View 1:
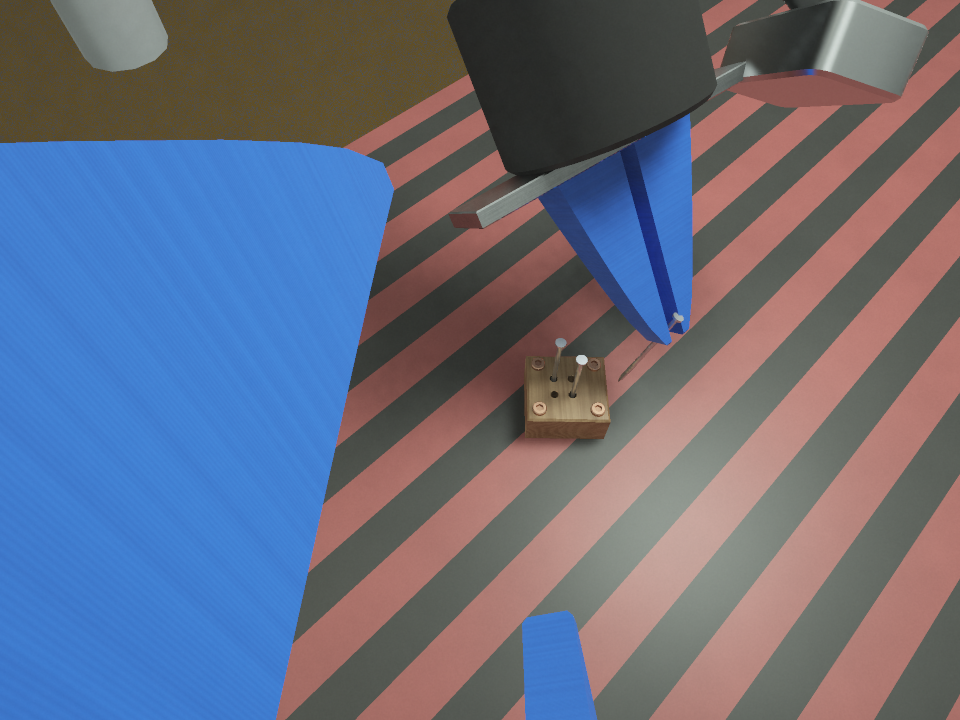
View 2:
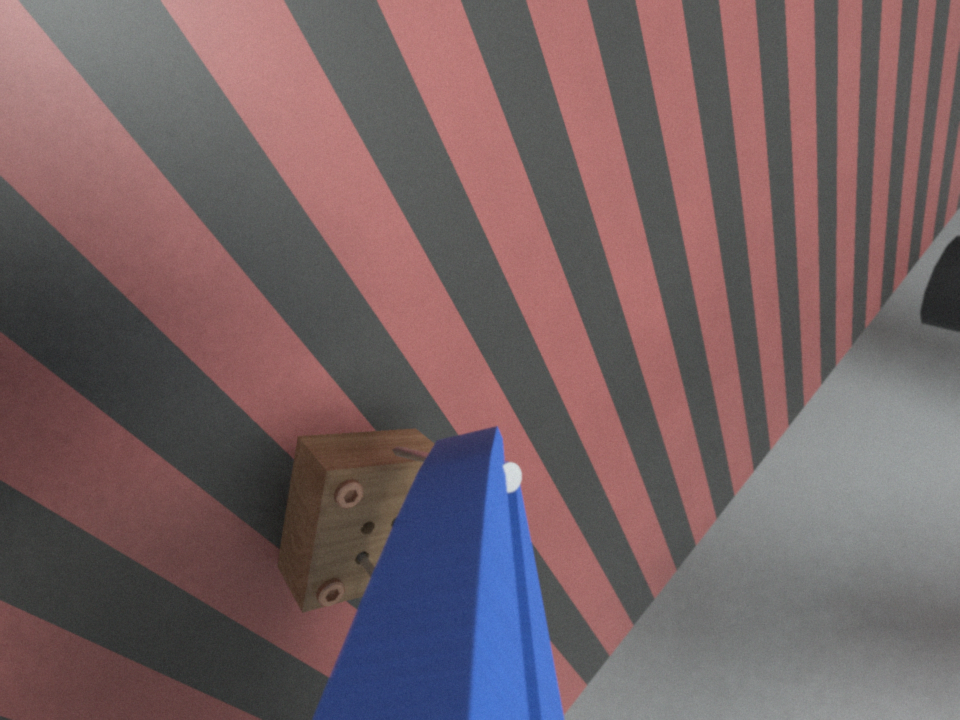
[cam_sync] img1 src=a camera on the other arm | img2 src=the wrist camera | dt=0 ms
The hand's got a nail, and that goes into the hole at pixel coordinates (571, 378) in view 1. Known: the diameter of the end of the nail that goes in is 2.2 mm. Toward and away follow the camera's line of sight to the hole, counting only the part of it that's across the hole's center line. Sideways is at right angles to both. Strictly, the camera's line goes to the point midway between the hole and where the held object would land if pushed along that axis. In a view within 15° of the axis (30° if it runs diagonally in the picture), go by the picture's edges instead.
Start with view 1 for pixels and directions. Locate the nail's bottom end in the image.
(618, 381)

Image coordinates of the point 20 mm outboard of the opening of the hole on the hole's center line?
(577, 356)

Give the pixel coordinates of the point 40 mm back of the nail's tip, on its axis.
(668, 328)

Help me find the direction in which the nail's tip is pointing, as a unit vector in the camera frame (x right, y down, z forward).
[-0.34, 0.58, 0.74]

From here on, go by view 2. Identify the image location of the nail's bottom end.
(392, 449)

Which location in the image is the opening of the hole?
(367, 528)

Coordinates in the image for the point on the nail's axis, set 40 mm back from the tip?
(484, 471)

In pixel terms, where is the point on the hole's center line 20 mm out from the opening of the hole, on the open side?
(409, 578)

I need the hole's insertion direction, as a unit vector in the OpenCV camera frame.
[-0.59, -0.31, 0.74]

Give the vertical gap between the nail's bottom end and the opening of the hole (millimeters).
1.2 mm

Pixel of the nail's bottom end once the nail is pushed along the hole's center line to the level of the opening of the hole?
(390, 447)

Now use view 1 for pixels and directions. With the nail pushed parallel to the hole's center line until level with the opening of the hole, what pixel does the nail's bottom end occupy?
(617, 382)

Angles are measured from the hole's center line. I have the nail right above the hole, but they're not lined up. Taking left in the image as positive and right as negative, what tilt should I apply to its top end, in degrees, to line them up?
17°

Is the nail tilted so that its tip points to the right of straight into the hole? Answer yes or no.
no

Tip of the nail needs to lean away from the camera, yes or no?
Yes

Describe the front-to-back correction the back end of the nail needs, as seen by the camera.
Leaning toward the camera
